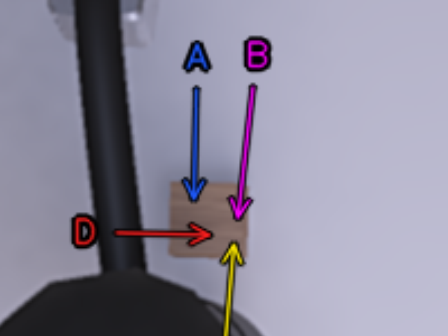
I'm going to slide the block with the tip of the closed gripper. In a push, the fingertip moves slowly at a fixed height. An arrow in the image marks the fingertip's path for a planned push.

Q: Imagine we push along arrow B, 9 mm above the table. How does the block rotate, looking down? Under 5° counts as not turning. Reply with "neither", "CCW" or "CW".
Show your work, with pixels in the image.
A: The push goes from [252, 86] to [238, 217].
In the image, it goes mostly down.
The center of mass is at [209, 220].
The push's line passes right of the center of mass.
Pushing down, right of the center of mass, turns it clockwise.
Answer: CW
